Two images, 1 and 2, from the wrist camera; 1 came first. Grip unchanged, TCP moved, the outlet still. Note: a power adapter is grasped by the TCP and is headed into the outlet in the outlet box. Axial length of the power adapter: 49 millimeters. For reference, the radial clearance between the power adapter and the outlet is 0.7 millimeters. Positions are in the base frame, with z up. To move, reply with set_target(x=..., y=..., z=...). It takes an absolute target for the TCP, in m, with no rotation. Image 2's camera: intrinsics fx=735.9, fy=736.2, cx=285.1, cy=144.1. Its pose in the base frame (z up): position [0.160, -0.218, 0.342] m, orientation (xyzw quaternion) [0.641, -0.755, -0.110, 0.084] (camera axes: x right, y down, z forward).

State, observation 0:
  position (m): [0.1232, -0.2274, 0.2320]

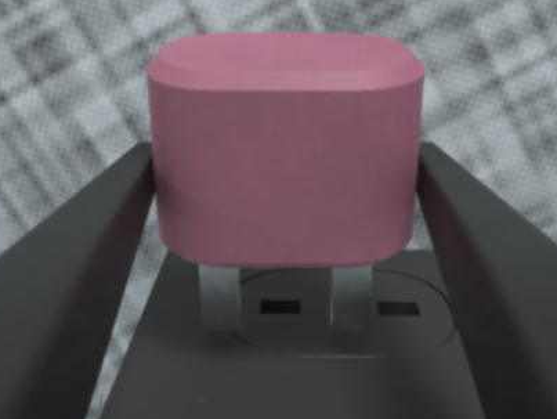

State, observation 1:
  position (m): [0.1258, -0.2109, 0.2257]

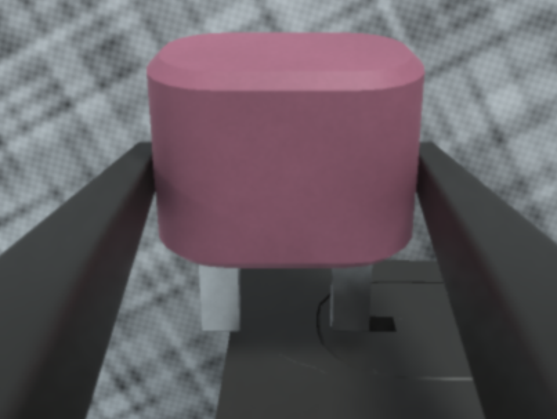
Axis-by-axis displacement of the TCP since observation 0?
[0.0026, 0.0165, -0.0063]
